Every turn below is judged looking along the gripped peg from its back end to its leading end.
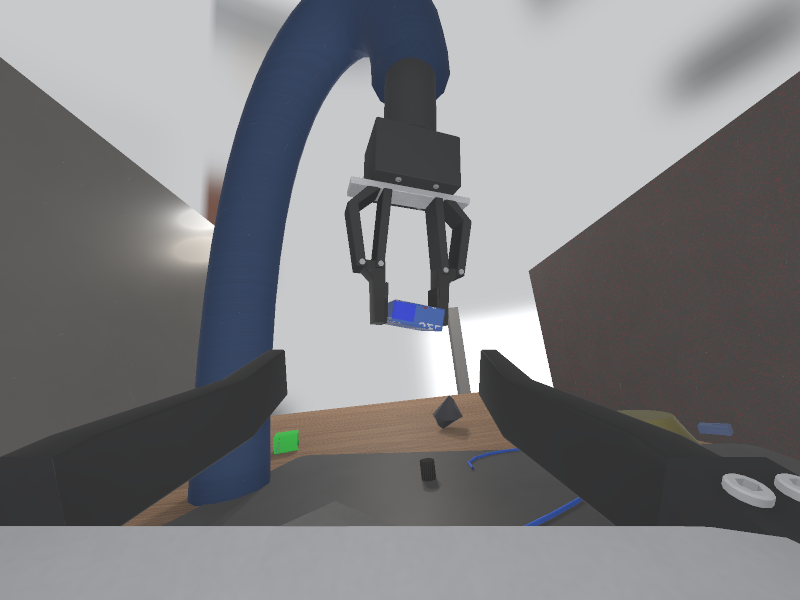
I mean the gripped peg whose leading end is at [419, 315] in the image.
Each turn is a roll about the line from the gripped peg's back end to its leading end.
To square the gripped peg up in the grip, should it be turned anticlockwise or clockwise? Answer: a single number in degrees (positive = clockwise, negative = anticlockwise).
8
